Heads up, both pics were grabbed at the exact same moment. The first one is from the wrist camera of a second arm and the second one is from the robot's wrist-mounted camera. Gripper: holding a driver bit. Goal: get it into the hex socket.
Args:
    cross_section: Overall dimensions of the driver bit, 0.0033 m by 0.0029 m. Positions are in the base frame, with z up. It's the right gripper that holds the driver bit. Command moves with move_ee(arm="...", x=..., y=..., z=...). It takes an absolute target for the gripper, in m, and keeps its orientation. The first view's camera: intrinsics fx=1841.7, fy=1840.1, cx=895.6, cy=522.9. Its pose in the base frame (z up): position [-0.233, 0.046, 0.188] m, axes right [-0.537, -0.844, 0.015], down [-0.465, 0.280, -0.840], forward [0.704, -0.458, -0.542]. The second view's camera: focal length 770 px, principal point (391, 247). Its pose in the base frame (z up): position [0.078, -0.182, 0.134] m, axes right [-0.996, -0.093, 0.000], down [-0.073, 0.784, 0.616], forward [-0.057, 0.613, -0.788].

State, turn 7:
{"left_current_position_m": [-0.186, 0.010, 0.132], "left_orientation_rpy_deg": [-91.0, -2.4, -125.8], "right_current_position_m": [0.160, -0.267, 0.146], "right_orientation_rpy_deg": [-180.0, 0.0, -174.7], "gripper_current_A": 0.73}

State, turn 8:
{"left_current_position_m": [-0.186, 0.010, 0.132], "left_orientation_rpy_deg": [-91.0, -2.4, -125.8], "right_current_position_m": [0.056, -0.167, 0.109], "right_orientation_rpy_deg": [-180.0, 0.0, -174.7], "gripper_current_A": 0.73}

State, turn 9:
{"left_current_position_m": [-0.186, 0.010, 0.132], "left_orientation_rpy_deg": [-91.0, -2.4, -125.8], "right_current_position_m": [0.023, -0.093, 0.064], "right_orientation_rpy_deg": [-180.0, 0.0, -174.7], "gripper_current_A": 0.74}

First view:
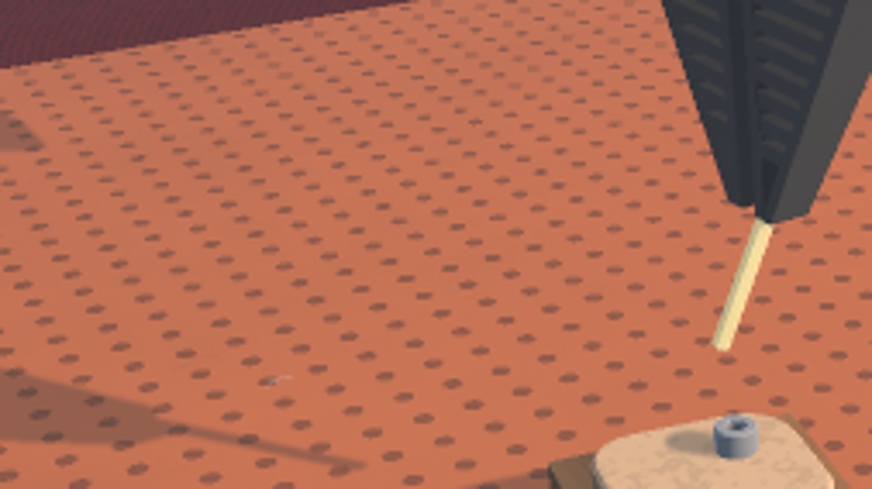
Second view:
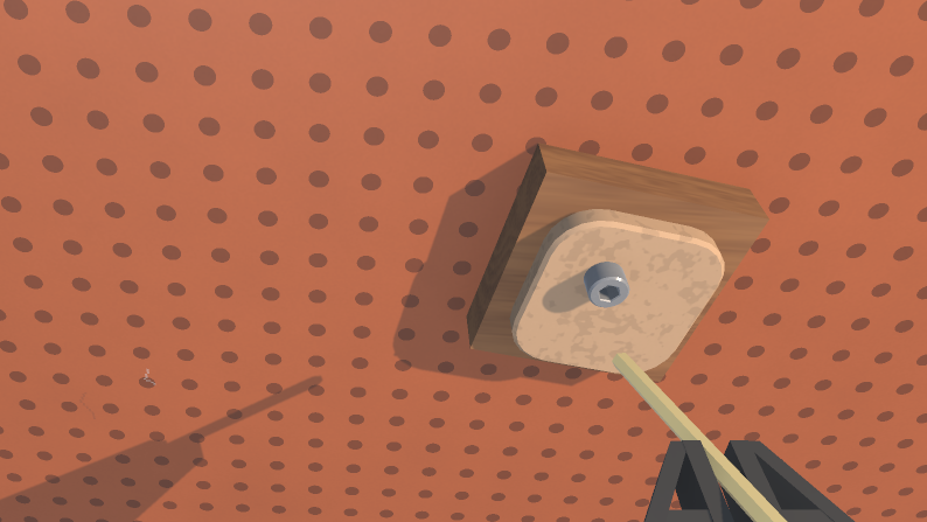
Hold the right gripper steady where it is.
move_ee(arm="right", x=0.023, y=-0.093, z=0.064)
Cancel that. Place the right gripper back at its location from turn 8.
move_ee(arm="right", x=0.056, y=-0.167, z=0.109)
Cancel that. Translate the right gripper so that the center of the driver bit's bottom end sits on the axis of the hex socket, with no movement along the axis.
move_ee(arm="right", x=0.022, y=-0.095, z=0.064)
